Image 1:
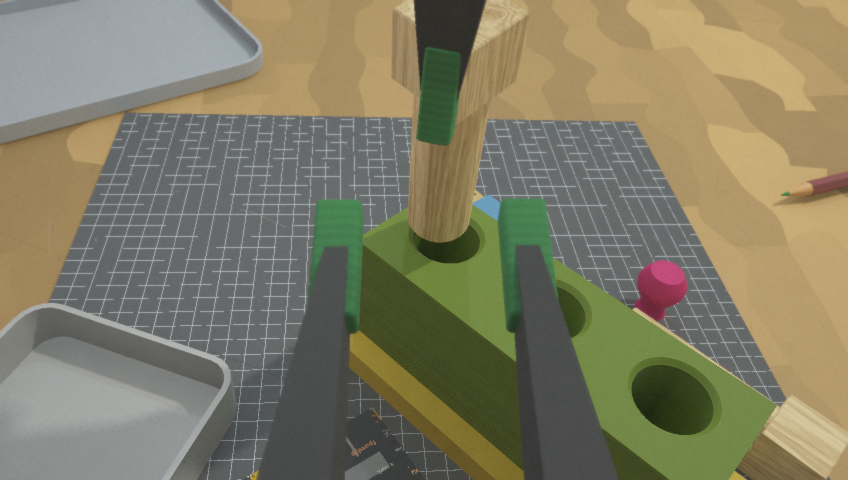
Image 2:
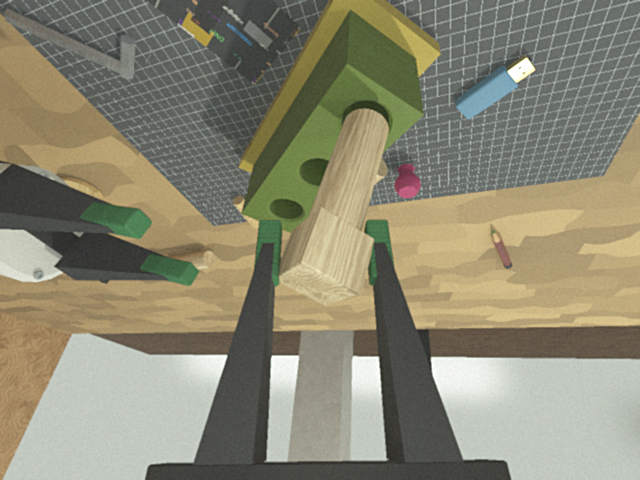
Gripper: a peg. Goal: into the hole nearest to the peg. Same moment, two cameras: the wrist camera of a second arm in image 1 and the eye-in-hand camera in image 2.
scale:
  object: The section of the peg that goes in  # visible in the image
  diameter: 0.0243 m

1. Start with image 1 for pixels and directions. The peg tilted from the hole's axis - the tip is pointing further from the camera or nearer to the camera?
Further
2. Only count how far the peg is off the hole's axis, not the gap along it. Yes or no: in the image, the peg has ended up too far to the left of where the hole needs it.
Yes
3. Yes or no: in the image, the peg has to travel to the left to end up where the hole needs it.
No
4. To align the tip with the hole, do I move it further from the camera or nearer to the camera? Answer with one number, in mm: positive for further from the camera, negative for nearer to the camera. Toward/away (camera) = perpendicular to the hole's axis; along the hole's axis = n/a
-0.5
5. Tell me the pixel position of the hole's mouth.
(447, 235)
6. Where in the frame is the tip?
(438, 216)
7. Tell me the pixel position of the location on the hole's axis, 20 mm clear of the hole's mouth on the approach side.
(452, 197)
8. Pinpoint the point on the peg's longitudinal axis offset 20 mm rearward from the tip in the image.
(442, 184)
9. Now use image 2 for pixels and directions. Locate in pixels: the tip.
(365, 128)
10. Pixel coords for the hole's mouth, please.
(364, 123)
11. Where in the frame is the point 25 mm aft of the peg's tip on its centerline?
(355, 161)
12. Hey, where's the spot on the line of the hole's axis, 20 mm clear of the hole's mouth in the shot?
(364, 148)
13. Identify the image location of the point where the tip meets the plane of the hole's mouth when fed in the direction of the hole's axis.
(365, 117)
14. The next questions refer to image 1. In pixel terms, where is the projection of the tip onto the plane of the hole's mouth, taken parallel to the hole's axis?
(436, 233)
